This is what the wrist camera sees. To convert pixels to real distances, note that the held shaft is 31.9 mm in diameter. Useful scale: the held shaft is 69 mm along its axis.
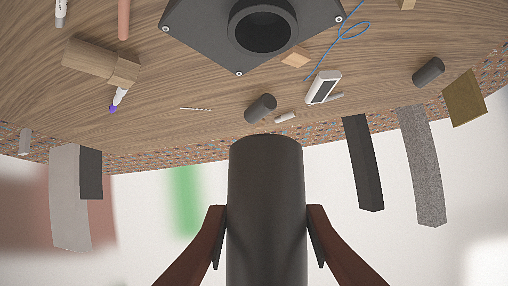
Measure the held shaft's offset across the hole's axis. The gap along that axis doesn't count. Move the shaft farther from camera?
No
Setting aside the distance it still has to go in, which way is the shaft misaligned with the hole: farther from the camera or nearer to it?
Farther
